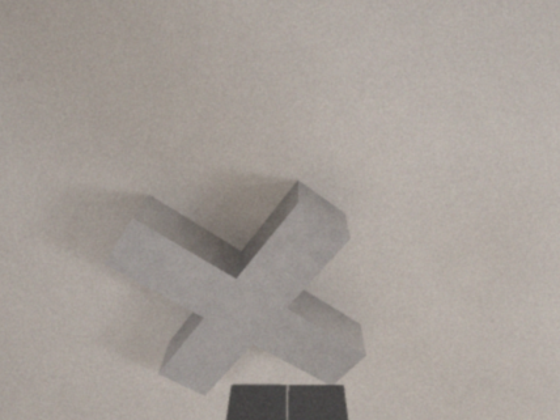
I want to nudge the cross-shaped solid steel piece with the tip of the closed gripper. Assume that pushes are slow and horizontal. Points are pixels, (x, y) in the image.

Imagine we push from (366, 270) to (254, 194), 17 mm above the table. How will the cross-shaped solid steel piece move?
It slides, and turns counterclockwise by about 40° (seen from above).

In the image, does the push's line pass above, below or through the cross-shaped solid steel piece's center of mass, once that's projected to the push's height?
Above it

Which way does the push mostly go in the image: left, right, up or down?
left
